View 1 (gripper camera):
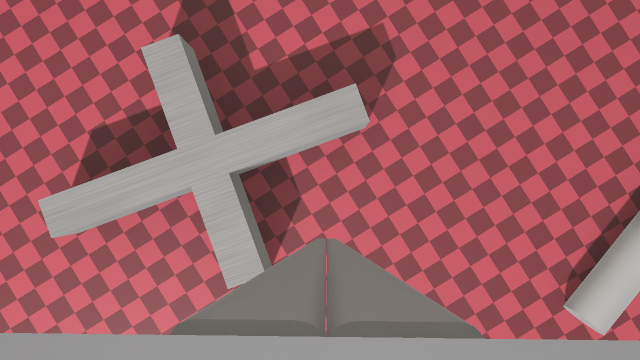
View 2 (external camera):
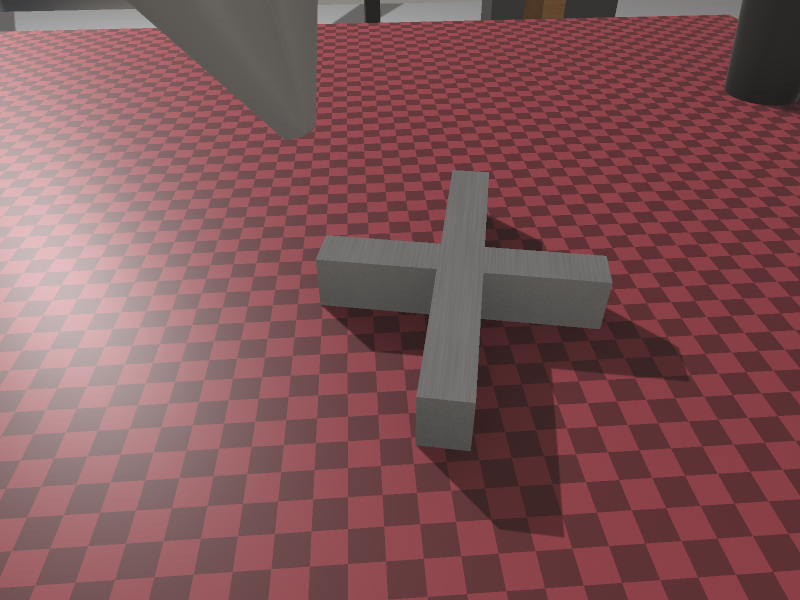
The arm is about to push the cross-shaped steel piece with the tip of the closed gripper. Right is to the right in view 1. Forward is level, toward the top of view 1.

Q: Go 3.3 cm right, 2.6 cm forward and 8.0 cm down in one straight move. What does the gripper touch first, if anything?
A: Nothing
